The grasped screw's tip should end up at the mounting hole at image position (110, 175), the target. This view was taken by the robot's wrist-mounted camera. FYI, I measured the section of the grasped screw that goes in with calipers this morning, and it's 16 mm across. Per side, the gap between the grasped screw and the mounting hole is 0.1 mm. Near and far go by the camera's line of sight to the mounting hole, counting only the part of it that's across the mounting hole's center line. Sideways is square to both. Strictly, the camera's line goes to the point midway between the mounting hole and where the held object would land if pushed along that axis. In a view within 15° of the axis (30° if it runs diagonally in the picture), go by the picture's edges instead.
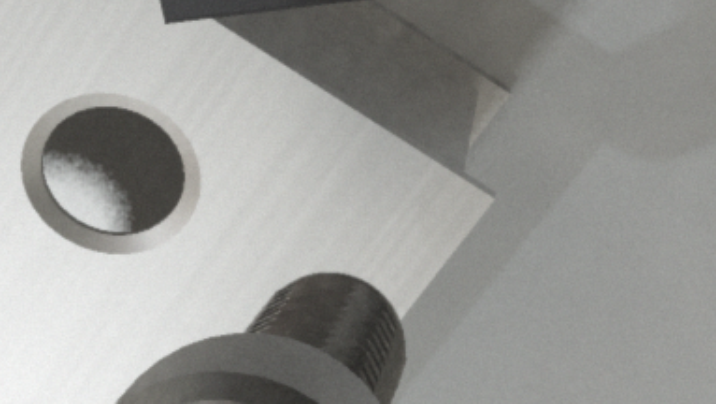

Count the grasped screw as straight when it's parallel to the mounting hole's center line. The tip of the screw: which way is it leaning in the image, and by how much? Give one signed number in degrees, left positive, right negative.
-6.6°
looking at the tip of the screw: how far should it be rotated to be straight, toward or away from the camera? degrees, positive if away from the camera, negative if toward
-15.8°
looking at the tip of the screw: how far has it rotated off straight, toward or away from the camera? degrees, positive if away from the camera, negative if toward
+15.8°
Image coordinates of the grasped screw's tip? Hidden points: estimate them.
(330, 345)
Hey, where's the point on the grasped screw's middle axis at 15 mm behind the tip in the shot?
(303, 392)
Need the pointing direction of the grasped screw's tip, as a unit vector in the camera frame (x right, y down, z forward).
[0.01, -0.03, 1.00]
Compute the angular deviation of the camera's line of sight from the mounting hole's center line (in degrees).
31.9 degrees
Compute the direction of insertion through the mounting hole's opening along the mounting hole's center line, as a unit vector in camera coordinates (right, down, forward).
[0.01, -0.32, 0.95]
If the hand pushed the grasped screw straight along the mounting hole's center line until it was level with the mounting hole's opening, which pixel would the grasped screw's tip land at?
(362, 233)
